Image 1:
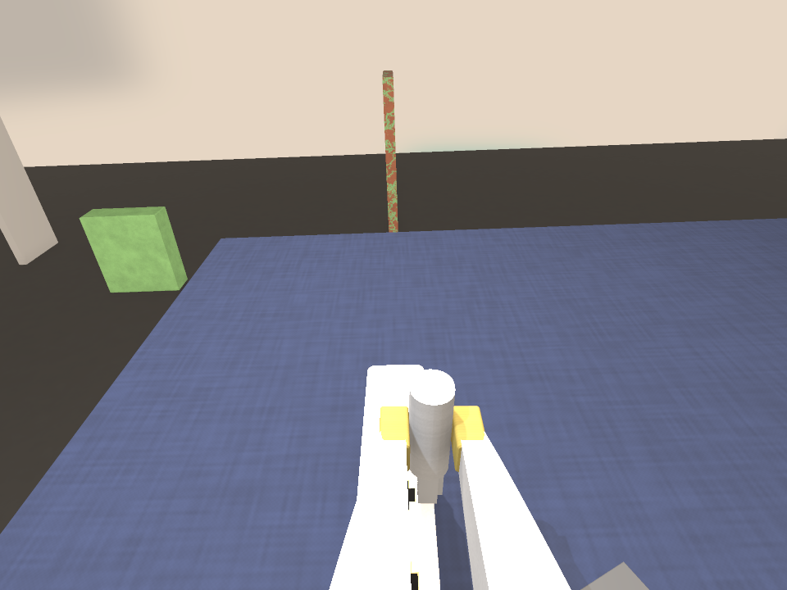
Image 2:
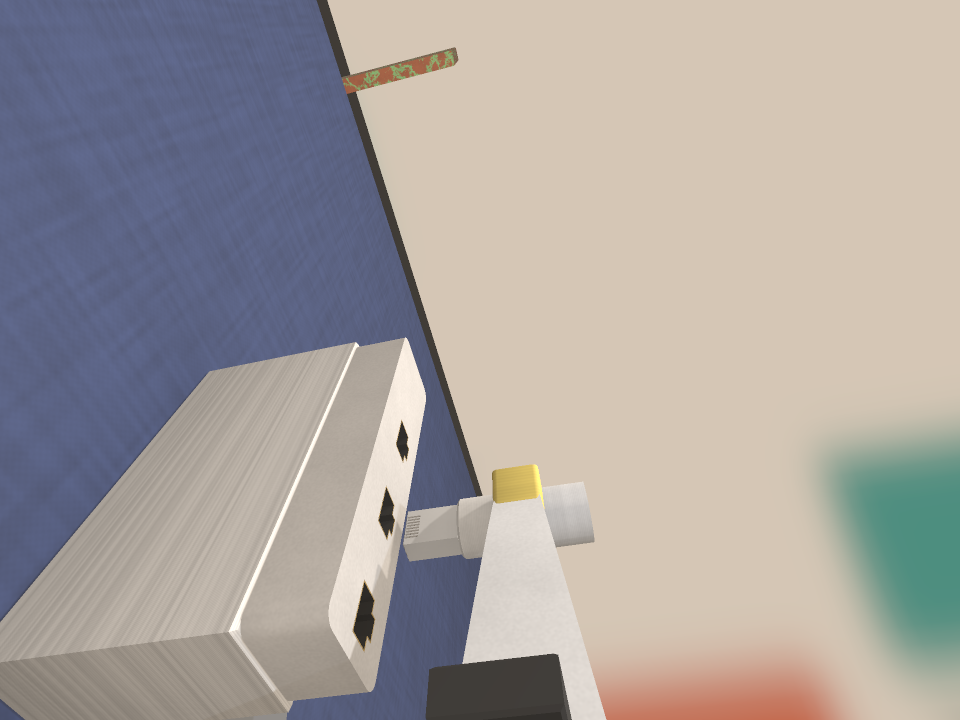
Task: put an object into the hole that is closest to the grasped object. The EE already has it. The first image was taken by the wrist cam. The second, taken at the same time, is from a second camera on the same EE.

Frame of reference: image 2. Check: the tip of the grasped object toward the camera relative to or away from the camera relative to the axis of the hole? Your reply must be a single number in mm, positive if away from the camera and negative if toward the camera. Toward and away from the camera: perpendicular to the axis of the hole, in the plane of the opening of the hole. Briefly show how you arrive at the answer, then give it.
Image 2: tip at (408, 536), hole at (386, 512)
Image 1: tip at (426, 489), hole at (399, 495)
Let g be the gap along the axis, d the offset away from image 2's camera, and s the offset downward in image 2
s ≈ 6.9 mm
In image 2 it looks 5.1 mm out along the axis: 0.94 g + 0.33 d - 0.01 s = 5.1
In image 1 it looks 9.8 mm across the axis (right is positive): 0.73 d + 0.68 s = 9.8
Solving: g = 3.0 mm, d = 7.0 mm
=> 7.0
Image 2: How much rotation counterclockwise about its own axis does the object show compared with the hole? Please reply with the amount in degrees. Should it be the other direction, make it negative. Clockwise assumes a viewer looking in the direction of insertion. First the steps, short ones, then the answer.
Across its tip, its midline runs from (405, 553) to (410, 520)
Matched to the hole, that would run from (405, 553) to (410, 520)
So it's rolled about 0°
=> 0
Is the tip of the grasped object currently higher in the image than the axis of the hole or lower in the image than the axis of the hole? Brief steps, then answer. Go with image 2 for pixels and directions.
Tip at (408, 536), hole at (386, 512)
Gap along the axis ≈ 3.0 mm
Pushed straight in, it lands at (397, 537)
Its miss has a component of 26.6 px down in the image
Scale that way ≈ 3.85 px/mm
Offset = 26.6 / 3.85 = 6.9 mm
=> Lower
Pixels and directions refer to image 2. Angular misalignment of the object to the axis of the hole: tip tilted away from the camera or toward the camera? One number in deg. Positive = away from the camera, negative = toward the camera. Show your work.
If it were straight, the object would be seen about 73° from end-on
It's seen about 75° from end-on
Its back end leans 75 - 73 = 2° away from the camera, so its tip points toward the camera
=> -2
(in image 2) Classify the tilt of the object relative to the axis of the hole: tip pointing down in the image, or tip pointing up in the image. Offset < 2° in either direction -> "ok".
ok
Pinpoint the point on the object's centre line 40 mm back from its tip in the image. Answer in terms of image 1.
(430, 408)
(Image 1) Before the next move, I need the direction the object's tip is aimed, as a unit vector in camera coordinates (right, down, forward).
[0.00, 0.86, 0.51]
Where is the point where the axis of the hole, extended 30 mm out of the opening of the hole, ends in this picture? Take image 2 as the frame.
(497, 495)
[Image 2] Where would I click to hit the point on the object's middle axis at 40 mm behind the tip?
(553, 516)
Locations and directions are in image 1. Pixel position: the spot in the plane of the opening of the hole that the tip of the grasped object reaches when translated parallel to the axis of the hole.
(426, 494)
